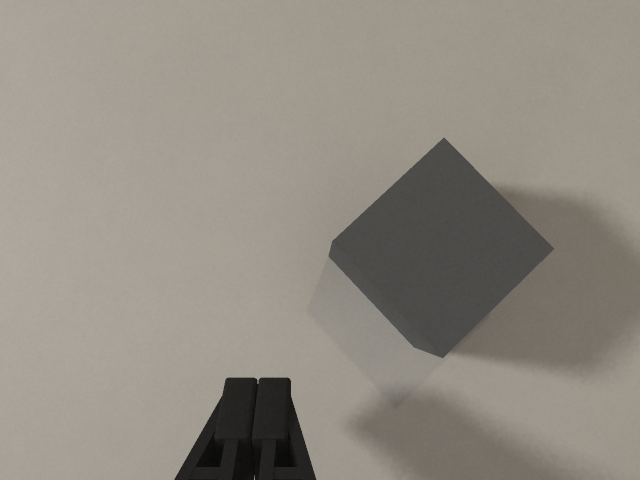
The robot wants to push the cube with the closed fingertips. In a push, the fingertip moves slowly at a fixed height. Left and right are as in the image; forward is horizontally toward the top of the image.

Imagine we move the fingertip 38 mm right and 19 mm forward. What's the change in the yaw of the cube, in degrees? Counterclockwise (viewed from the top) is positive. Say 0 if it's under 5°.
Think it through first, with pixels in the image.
The push goes from (259, 399) to (444, 304).
In the image, it goes mostly right.
The center of mass is at (427, 253). Projected to the push's height, it's at (433, 250).
The push's line passes below the center of mass.
Pushing right, below the center of mass, turns it counterclockwise.
Answer: 34

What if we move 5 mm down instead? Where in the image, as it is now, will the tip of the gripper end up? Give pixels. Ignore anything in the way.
(261, 396)

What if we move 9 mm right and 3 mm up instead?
(305, 402)
